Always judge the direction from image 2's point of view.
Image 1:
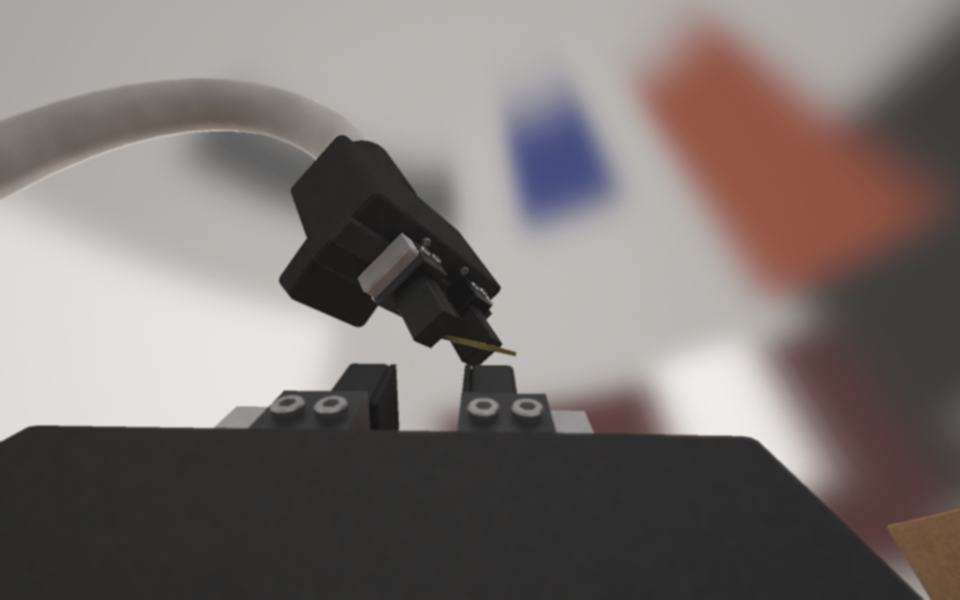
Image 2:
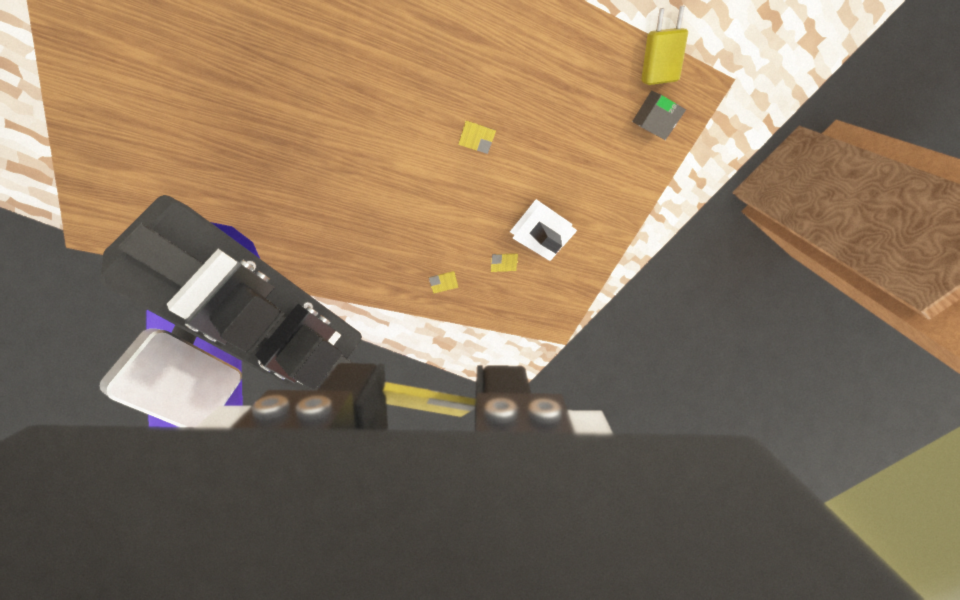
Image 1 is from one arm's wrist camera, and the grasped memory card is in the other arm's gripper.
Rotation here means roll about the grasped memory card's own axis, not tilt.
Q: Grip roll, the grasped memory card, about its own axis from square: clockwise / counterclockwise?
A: clockwise
